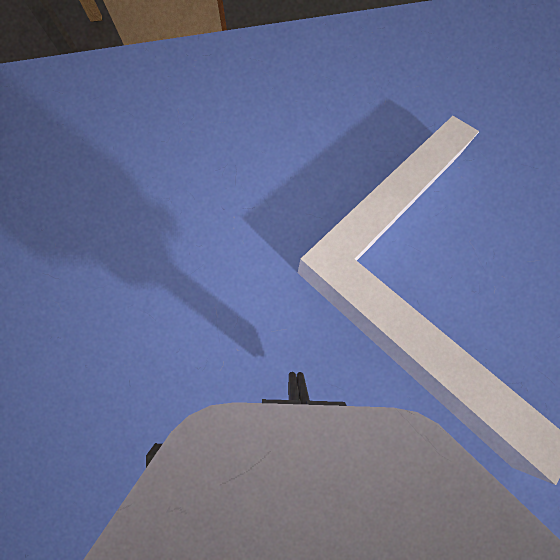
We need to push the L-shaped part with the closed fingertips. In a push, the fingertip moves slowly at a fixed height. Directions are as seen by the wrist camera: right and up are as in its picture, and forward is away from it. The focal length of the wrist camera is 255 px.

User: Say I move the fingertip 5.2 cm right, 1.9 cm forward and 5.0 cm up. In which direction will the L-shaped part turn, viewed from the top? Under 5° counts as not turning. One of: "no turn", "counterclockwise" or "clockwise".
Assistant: no turn
